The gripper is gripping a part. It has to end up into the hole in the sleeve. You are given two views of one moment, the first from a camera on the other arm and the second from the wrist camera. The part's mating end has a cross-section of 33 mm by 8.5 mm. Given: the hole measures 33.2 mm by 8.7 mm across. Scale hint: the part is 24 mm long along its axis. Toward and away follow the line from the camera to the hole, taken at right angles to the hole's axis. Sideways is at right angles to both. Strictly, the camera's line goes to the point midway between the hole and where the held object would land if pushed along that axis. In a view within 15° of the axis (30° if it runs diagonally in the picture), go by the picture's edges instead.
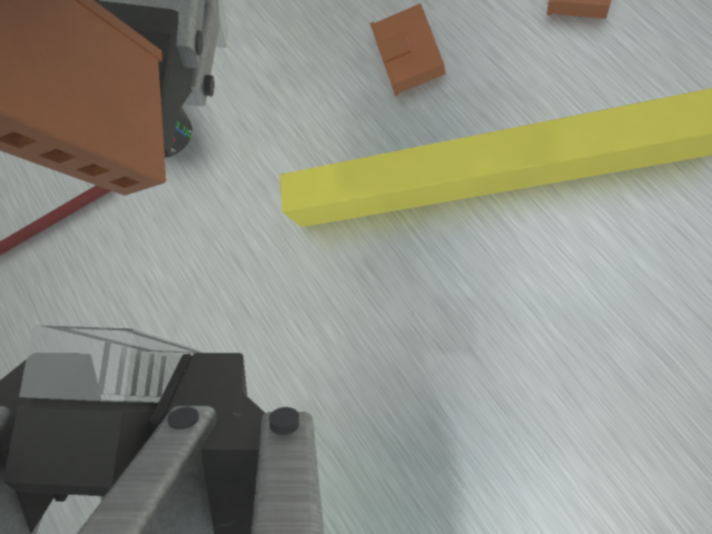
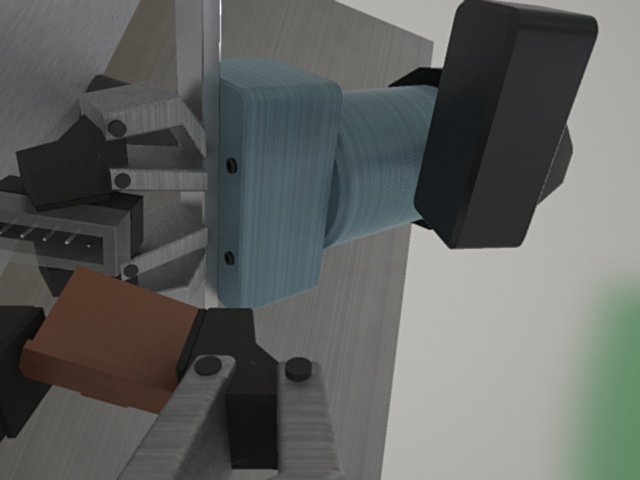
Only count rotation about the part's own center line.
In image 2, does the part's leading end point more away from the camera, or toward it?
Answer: Away

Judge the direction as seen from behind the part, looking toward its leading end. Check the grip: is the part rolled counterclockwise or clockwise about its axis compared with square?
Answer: Clockwise

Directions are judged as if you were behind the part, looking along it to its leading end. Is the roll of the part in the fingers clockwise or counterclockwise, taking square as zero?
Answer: Clockwise

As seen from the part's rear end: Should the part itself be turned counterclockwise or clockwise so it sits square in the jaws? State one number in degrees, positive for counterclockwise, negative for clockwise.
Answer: 27

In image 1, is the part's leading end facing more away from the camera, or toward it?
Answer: Toward

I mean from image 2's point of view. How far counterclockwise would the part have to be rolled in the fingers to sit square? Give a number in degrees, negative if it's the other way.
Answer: 27
